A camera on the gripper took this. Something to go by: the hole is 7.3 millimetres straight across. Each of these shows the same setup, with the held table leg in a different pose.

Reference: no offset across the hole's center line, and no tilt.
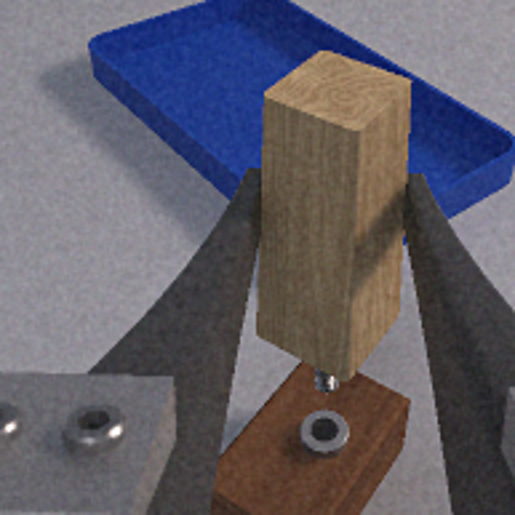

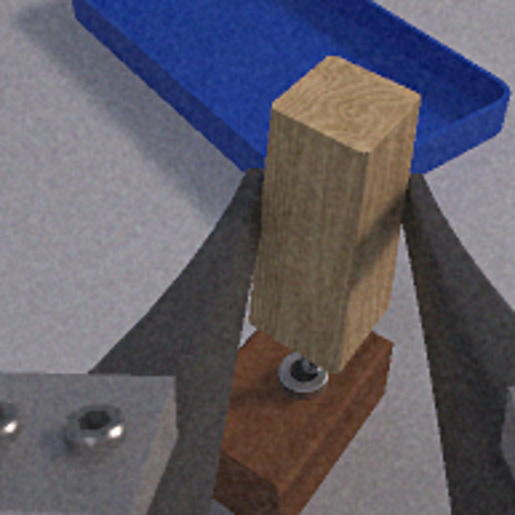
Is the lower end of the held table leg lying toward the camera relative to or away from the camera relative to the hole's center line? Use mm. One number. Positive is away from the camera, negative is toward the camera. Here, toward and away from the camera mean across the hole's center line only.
0

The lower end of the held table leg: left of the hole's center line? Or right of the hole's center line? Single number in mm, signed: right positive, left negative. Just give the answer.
2
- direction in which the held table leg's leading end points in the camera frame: [-0.08, 0.69, 0.72]
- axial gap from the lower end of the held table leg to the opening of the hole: 3 mm

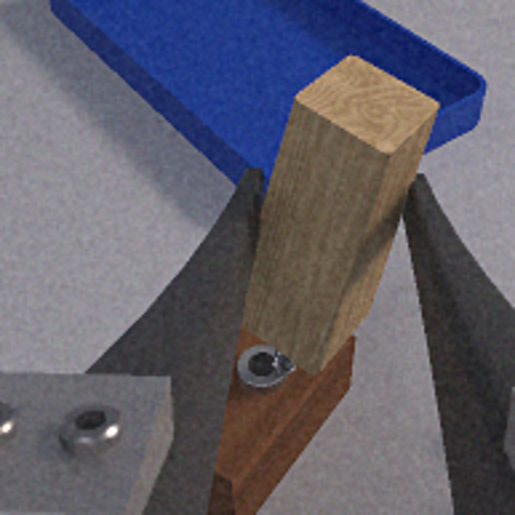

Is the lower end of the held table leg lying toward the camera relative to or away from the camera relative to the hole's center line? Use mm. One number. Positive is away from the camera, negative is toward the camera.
-1

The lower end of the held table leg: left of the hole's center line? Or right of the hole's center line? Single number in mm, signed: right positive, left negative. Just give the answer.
5
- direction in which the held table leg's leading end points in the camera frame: [-0.22, 0.69, 0.69]
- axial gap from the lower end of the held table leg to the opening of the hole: 1 mm

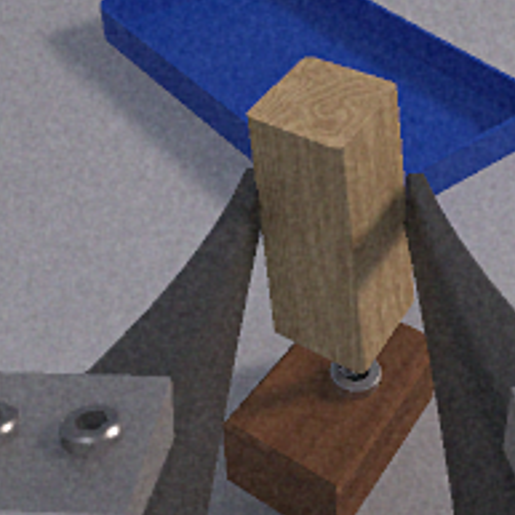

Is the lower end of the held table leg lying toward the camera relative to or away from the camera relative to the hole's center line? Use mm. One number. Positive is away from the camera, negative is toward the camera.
0

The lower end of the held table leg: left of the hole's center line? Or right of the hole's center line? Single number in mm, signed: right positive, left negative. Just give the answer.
-1
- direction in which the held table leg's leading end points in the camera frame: [0.08, 0.70, 0.71]
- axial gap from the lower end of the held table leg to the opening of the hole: 1 mm

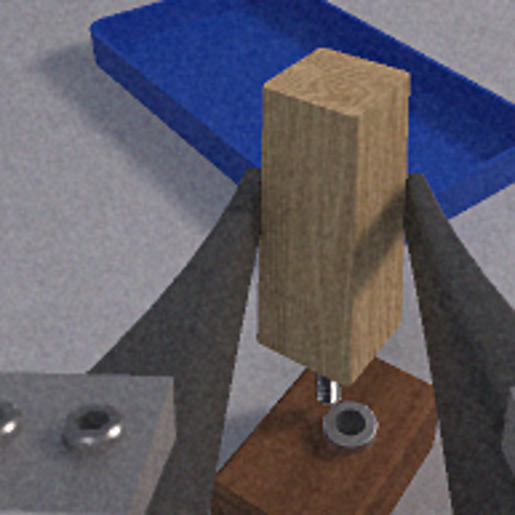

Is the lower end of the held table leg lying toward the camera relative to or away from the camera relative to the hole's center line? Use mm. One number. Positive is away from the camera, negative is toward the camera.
6

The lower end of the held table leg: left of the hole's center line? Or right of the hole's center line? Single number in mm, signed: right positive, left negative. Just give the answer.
-6
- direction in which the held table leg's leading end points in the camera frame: [-0.02, 0.81, 0.59]
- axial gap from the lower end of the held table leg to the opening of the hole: 1 mm
